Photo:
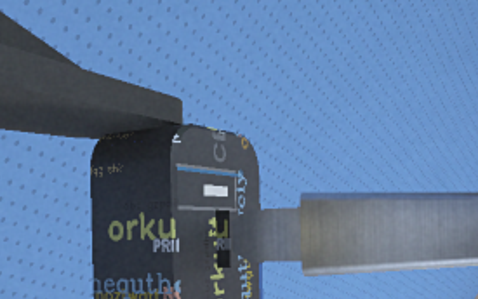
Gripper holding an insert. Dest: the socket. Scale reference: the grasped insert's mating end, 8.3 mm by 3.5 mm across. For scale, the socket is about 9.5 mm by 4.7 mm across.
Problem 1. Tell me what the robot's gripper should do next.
It's lined up and straight, so slide it straight in.
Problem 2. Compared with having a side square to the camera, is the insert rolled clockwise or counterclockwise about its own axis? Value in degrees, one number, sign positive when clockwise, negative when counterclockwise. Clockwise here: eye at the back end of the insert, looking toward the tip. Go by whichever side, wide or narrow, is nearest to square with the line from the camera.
0
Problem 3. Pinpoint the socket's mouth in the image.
[223, 238]
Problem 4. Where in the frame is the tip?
[235, 236]
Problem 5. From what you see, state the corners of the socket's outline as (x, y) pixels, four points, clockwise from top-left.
[215, 209], [229, 210], [230, 267], [216, 268]
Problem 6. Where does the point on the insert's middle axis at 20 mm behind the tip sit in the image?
[356, 232]
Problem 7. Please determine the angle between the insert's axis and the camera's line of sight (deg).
62
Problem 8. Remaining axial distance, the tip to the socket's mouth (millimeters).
2.1 mm
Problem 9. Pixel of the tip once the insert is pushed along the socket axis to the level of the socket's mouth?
[224, 236]
